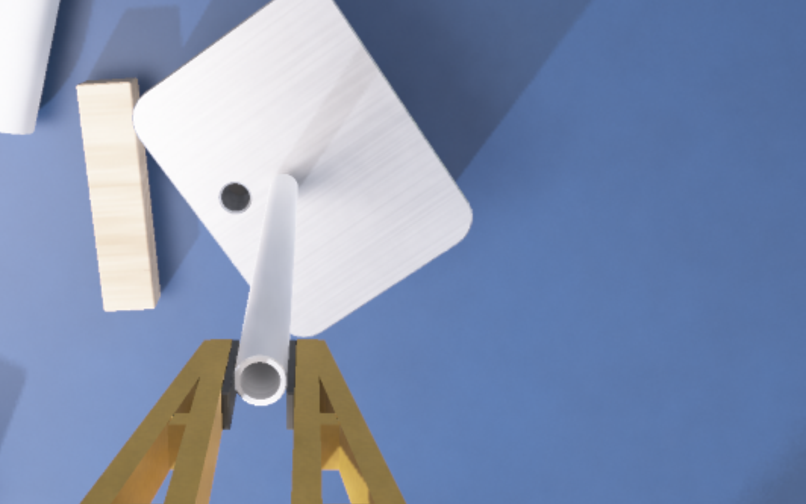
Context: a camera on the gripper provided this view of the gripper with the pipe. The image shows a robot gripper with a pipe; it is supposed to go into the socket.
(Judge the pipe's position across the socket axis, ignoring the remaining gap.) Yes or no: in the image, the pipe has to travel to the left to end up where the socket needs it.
Yes
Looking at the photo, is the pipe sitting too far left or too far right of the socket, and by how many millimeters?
Too far right, 12.8 mm
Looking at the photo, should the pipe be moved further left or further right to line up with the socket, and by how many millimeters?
Further left, 12.8 mm
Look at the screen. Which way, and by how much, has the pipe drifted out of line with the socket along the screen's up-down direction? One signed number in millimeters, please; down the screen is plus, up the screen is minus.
-3.1 mm
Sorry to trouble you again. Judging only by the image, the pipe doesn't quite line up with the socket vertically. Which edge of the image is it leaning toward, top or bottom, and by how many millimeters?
Top, 3.1 mm
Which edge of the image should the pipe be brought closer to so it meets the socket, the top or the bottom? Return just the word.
bottom
